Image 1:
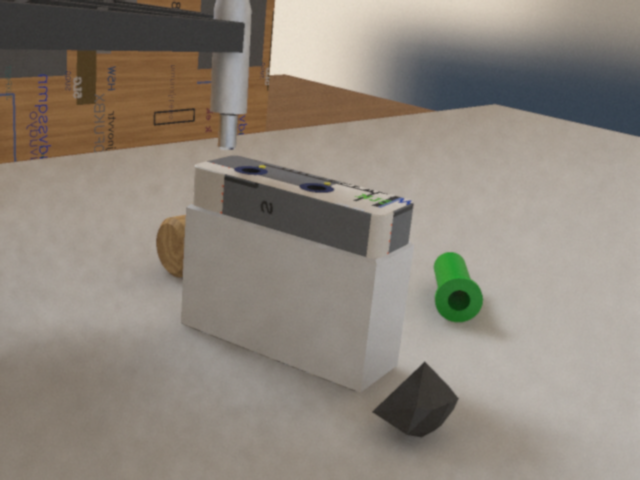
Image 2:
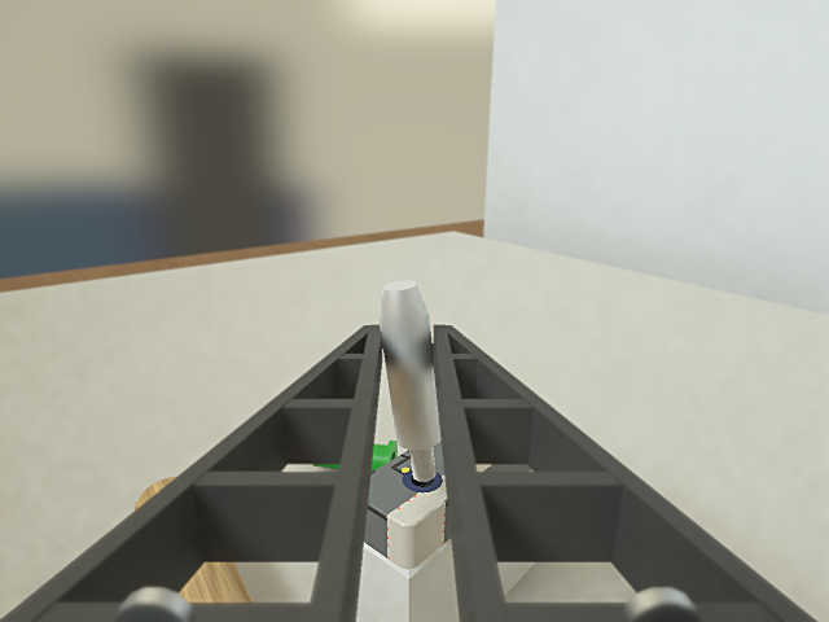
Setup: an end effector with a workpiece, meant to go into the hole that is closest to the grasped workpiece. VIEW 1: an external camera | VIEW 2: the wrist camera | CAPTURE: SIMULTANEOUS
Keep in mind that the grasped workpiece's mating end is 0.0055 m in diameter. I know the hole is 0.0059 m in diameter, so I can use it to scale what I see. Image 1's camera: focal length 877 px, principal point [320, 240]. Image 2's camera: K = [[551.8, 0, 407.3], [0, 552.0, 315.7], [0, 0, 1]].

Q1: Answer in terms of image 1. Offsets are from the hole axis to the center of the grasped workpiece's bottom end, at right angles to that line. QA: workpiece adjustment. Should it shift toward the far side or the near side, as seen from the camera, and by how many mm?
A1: Far side, 1.0 mm

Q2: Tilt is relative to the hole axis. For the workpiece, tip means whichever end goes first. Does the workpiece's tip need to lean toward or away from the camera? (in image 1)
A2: It needs to lean away from the camera.

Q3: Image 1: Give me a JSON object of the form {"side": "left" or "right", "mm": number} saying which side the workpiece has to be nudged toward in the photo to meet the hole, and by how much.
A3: {"side": "right", "mm": 7.6}

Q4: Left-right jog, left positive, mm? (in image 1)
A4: -7.6 mm
